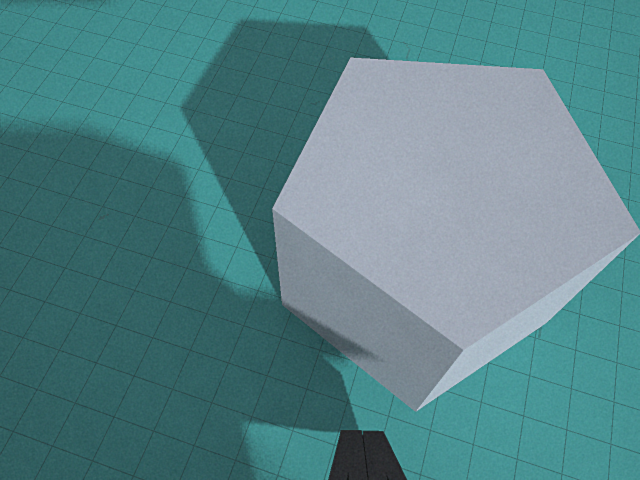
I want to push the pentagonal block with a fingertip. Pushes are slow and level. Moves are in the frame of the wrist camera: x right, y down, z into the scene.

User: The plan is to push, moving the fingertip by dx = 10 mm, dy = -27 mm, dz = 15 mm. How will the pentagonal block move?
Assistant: It slides along with almost no turn.
